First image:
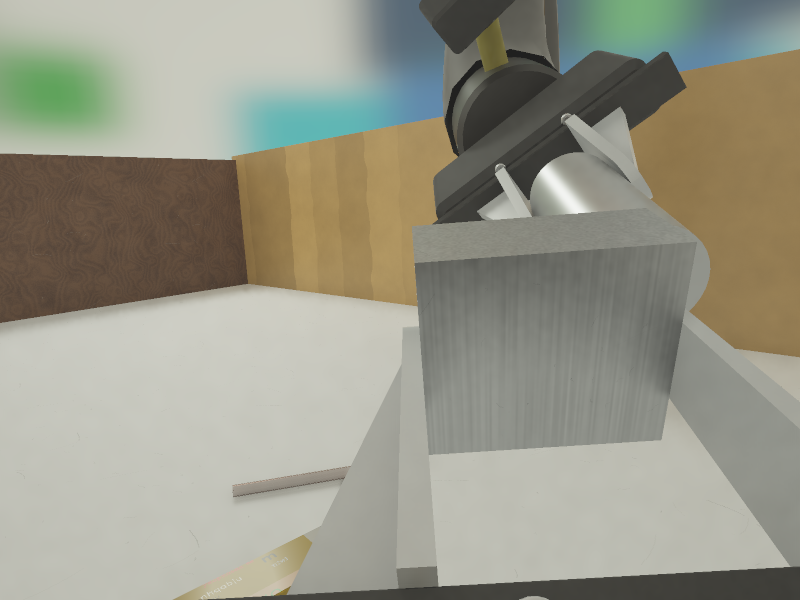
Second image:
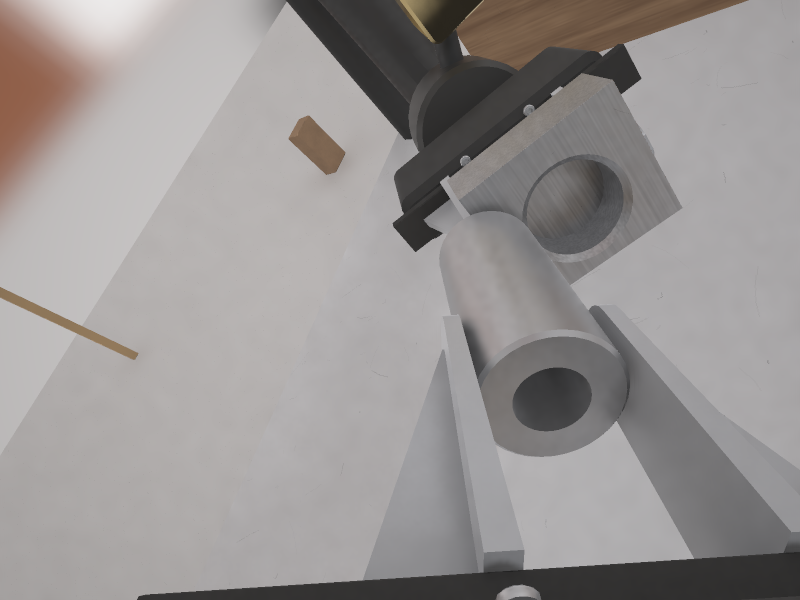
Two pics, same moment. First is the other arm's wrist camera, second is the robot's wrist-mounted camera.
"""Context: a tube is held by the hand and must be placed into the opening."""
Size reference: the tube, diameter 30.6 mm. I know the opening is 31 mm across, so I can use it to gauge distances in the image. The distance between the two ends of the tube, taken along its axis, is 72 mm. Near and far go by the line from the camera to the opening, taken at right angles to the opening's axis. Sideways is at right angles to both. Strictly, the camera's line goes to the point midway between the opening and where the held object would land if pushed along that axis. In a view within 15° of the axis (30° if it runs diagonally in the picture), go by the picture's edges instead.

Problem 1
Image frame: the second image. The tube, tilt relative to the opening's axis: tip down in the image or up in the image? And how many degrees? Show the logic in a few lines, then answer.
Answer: Tip at (487, 257)
50 mm back along its center line: (525, 340)
If it were straight, that would be at (536, 343)
The difference has a component of 2.6 px up in the image
At about 3.71 px/mm, that's 2.6 / 3.71 = 0.7 mm
Its back end leans asin(0.7 / 50) = 1° that way, so its tip points down in the image
=> down, 1 degree
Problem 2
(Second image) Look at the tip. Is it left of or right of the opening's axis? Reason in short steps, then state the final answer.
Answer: Tip at (487, 257), opening at (577, 211)
Gap along the axis ≈ 2.9 mm
Pushed straight in, it lands at (485, 254)
Its miss has a component of 87.0 px left
Scale that way ≈ 3.1 px/mm
Offset = 87.0 / 3.1 = 28.1 mm
=> left
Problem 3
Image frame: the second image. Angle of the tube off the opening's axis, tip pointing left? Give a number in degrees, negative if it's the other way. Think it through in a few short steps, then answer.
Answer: Tip at (487, 257)
50 mm back along its center line: (525, 340)
If it were straight, that would be at (536, 343)
The difference has a component of 12.0 px left
At about 4.25 px/mm, that's 12.0 / 4.25 = 2.8 mm
Its back end leans asin(2.8 / 50) = 3° that way, so its tip points right
=> -3
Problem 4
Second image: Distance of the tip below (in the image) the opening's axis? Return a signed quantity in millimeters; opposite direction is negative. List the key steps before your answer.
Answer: Tip at (487, 257), opening at (577, 211)
Gap along the axis ≈ 2.9 mm
Pushed straight in, it lands at (485, 254)
Its miss has a component of 41.1 px down in the image
Scale that way ≈ 3.01 px/mm
Offset = 41.1 / 3.01 = 13.7 mm
=> +13.7
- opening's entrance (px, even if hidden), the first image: (525, 320)
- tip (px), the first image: (645, 281)
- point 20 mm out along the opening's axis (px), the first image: (509, 287)
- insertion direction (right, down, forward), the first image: [0.00, 0.44, -0.90]
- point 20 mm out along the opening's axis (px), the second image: (604, 233)
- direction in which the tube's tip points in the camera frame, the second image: [-0.02, -0.45, 0.89]
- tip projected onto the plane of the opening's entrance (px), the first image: (650, 286)
